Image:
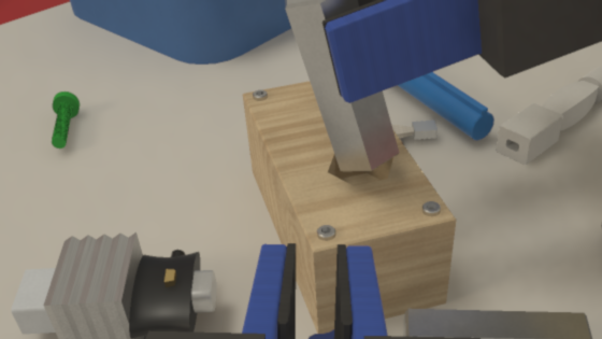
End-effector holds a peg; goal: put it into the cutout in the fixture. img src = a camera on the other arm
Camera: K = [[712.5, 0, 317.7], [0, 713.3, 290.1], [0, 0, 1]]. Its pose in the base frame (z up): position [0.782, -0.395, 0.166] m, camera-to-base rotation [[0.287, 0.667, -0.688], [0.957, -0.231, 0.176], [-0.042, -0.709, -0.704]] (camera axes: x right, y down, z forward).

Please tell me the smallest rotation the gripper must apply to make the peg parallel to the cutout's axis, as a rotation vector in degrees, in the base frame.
[-13, 10, 0]
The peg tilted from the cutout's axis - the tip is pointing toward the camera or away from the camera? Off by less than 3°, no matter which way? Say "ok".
Toward
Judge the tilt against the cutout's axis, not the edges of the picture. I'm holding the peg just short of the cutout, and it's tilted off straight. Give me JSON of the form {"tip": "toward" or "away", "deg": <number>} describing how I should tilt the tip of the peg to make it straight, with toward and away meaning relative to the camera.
{"tip": "away", "deg": 5}
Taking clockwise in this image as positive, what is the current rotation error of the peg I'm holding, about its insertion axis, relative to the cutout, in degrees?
-17°
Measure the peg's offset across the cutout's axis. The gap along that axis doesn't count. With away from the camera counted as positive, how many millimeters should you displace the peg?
6.8 mm
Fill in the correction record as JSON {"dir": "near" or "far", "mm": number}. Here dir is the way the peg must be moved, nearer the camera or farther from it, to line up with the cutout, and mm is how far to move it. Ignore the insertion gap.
{"dir": "far", "mm": 6.8}
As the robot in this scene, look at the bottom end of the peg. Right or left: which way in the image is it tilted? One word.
right
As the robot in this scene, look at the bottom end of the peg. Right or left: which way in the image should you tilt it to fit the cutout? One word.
left
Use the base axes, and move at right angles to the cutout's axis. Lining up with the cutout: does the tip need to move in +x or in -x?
-x
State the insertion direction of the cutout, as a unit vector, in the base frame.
[0.00, 0.00, -1.00]
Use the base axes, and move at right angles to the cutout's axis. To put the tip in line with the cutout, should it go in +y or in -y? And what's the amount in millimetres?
0.0 mm
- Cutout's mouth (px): (360, 165)
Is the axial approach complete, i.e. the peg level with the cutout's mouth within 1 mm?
No
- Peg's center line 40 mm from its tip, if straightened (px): (369, 26)
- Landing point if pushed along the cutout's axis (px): (368, 178)
